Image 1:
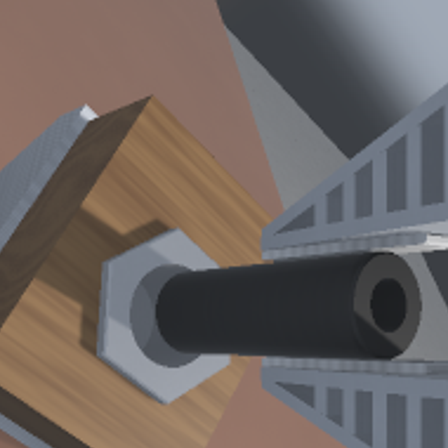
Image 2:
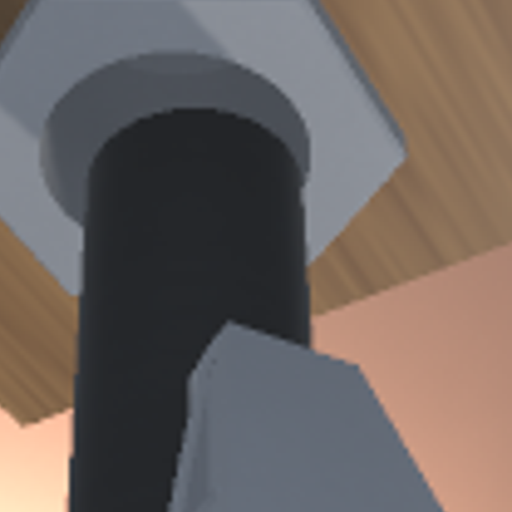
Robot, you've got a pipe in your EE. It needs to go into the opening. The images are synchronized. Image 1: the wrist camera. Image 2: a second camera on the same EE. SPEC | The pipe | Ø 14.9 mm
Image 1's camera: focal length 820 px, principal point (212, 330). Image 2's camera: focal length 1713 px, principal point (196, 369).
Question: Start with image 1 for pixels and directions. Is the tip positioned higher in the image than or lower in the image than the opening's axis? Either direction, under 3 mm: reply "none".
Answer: none
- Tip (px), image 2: (194, 192)
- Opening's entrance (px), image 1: (174, 315)
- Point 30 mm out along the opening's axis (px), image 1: (285, 313)
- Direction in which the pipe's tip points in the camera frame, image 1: [-0.61, 0.01, 0.79]
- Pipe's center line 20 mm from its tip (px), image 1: (262, 309)
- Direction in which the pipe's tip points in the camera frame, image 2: [0.00, -0.75, 0.66]
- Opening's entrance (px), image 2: (175, 159)
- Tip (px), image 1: (189, 312)
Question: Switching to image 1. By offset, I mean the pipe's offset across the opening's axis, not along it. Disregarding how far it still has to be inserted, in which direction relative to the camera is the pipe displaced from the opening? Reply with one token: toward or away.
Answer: away
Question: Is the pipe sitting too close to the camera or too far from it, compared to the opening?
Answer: Too far
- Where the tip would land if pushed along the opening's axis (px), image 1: (179, 313)
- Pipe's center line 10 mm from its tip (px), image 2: (194, 296)
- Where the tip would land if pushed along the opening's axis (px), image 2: (194, 160)
